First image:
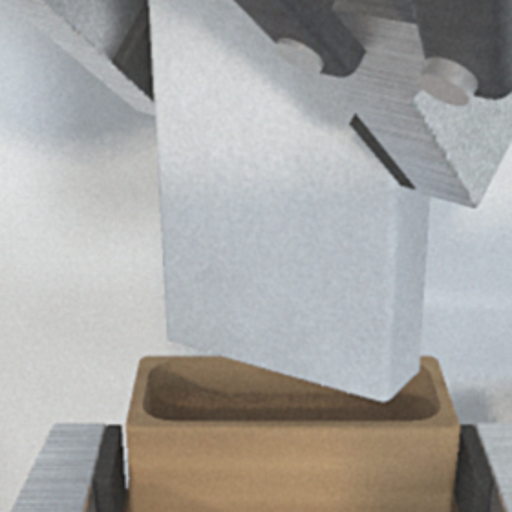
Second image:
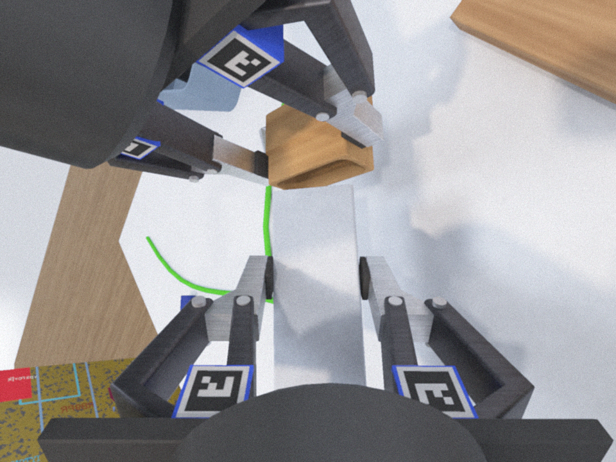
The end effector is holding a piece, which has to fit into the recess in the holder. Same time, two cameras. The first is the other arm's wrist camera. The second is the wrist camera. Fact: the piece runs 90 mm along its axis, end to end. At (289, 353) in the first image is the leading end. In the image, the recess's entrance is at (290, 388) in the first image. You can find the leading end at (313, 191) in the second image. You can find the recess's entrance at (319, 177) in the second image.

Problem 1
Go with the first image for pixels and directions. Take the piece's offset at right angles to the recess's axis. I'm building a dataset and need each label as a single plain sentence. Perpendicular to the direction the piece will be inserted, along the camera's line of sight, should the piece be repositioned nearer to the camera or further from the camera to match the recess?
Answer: It should be repositioned further from the camera.
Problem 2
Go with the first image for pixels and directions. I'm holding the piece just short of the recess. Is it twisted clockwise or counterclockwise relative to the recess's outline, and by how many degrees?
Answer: Clockwise, 32 degrees.
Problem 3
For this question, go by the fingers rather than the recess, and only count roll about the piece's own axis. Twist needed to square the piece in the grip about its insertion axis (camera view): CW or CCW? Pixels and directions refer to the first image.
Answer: CW
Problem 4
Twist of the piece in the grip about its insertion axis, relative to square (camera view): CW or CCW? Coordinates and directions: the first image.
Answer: CCW
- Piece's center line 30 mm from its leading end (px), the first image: (289, 144)
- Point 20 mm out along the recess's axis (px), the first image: (292, 263)
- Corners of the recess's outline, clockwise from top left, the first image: (151, 360), (426, 360), (445, 421), (139, 421)
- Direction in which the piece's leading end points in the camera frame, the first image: [0.01, 0.90, 0.44]
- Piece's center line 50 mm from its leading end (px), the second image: (317, 306)
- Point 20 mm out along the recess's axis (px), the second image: (320, 219)
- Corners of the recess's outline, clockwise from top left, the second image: (272, 184), (344, 157), (369, 170), (299, 193)
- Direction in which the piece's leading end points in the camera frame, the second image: [-0.03, -0.97, 0.25]
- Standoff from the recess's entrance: 8.3 mm
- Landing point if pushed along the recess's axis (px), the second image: (313, 174)
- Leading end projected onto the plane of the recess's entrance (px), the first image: (288, 405)
